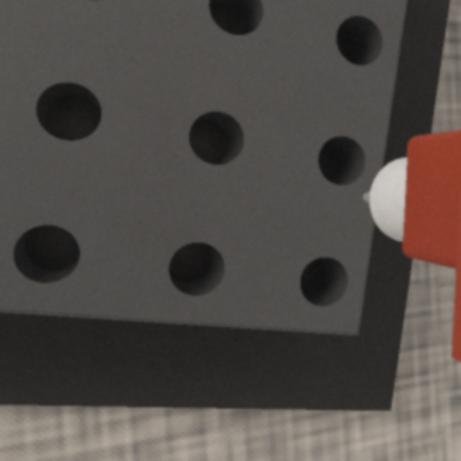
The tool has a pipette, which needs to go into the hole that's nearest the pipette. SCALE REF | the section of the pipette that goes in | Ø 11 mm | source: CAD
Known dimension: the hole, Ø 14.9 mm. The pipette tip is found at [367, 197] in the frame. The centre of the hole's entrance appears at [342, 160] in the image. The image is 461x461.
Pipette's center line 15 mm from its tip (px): [388, 198]
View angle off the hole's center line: 18.0°
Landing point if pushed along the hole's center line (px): [337, 195]

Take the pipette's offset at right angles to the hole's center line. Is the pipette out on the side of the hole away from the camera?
No

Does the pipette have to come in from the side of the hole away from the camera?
No

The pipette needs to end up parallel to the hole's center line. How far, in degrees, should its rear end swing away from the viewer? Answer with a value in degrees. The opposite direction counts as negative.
0.0
